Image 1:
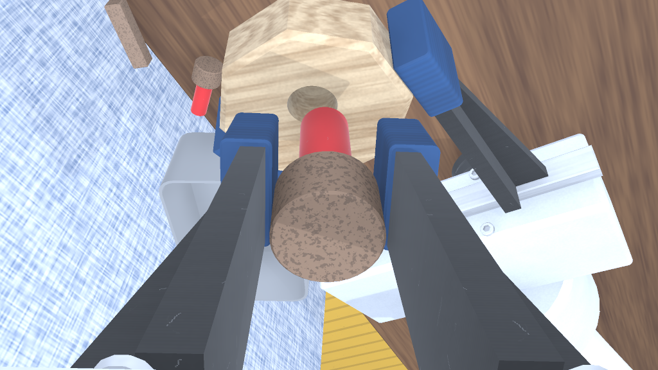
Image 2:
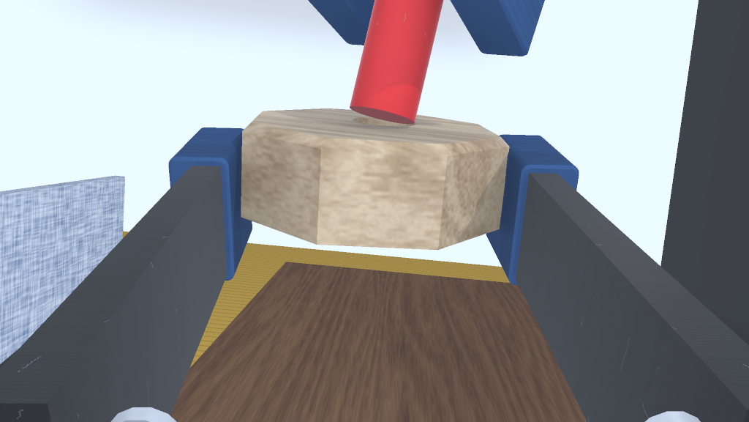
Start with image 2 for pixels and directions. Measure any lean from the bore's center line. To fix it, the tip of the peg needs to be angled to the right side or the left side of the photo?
It needs to be angled to the right side.
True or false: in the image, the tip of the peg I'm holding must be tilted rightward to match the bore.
True
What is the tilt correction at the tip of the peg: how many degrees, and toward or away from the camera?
14° away from the camera
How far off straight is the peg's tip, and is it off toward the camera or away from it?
14°, toward the camera
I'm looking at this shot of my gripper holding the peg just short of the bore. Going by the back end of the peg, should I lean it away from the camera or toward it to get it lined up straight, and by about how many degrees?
Toward the camera, 14°
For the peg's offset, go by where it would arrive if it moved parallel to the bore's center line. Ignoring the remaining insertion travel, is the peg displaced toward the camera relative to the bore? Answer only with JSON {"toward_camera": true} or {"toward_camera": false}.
{"toward_camera": true}
